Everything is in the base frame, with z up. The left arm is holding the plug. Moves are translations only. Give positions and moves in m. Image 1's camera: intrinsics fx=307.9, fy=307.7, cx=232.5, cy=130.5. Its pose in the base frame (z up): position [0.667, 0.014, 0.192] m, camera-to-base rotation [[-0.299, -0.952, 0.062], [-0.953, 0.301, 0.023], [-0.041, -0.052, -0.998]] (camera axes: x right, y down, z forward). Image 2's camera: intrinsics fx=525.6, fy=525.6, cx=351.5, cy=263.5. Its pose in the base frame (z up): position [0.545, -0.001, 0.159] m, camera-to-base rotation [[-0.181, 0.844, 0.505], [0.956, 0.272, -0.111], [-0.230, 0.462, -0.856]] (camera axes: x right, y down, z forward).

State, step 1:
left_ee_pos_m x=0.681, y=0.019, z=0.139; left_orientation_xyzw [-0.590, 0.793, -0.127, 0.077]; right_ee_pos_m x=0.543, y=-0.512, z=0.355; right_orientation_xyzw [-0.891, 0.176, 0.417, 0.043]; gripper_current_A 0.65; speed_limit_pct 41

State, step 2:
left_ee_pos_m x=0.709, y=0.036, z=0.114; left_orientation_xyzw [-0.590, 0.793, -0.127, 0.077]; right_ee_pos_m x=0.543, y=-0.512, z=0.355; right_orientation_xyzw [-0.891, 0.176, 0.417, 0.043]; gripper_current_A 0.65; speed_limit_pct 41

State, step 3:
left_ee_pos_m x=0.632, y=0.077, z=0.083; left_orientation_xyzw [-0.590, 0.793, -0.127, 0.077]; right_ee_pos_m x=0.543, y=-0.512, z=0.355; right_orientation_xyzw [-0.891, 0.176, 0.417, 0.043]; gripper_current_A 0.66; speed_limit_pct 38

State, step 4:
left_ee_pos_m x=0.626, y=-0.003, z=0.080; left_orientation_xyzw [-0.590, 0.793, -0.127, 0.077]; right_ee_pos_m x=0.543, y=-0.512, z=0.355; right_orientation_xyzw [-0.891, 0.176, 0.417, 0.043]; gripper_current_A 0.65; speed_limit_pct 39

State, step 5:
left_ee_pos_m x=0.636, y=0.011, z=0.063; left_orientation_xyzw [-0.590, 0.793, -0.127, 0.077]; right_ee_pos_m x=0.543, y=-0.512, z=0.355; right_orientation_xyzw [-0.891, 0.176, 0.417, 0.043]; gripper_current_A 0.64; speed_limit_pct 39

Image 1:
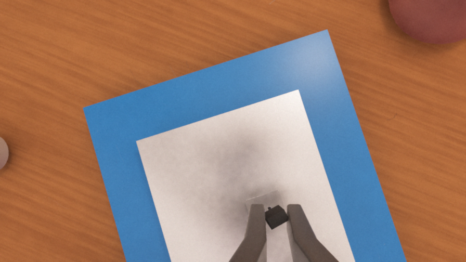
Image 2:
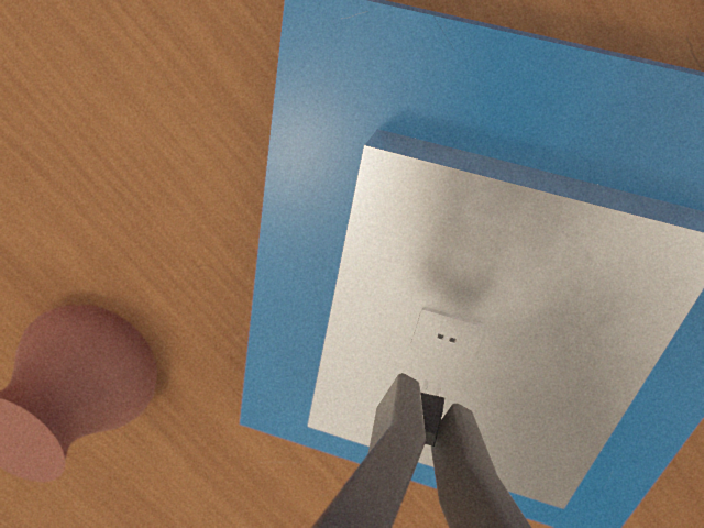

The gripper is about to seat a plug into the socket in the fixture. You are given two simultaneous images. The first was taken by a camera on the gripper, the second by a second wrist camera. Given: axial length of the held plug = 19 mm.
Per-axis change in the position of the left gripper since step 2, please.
x=-0.073, y=-0.025, z=-0.051

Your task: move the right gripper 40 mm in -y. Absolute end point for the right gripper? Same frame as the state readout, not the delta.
x=0.543, y=-0.552, z=0.355

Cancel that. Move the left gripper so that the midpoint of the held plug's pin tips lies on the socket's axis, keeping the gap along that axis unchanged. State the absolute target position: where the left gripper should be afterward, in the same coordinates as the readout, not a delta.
x=0.633, y=0.012, z=0.063

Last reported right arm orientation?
[-0.891, 0.176, 0.417, 0.043]
